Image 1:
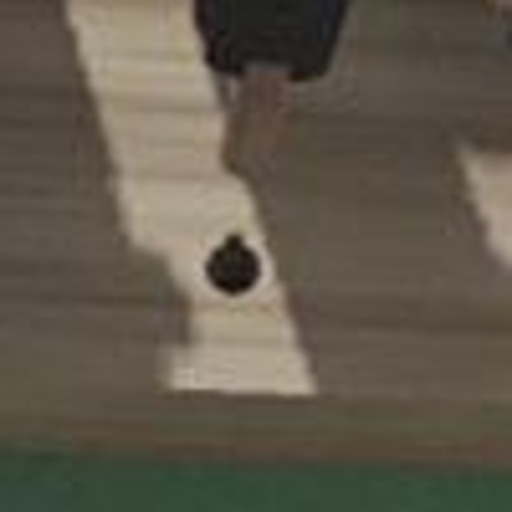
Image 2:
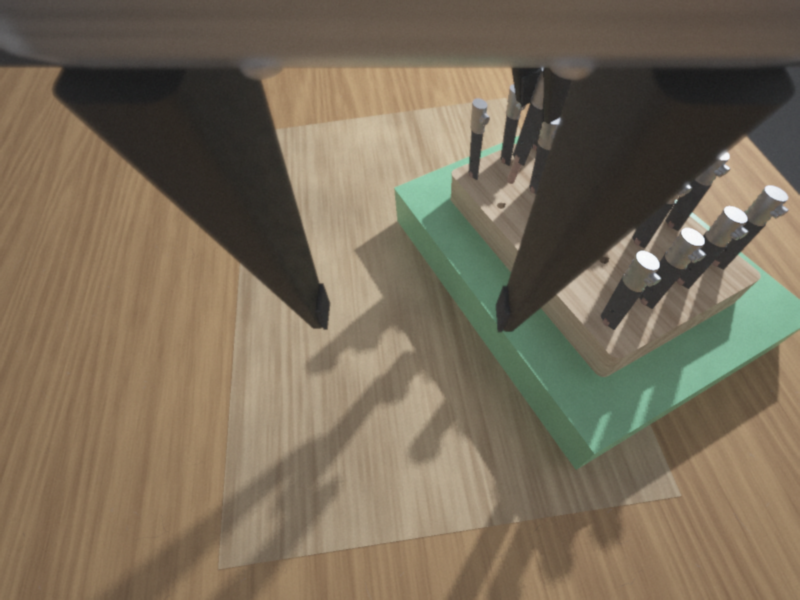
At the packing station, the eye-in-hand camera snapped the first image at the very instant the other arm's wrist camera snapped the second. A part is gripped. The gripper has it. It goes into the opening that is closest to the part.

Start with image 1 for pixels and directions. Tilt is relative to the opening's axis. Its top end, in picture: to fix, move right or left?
left

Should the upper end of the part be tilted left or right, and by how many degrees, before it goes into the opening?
Left, 4 degrees

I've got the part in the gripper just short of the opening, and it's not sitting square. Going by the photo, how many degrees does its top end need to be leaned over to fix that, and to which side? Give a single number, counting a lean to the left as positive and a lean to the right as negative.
4°

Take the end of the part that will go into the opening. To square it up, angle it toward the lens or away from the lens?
Away from the lens

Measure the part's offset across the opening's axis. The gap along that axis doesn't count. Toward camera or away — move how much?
4 mm toward the camera.
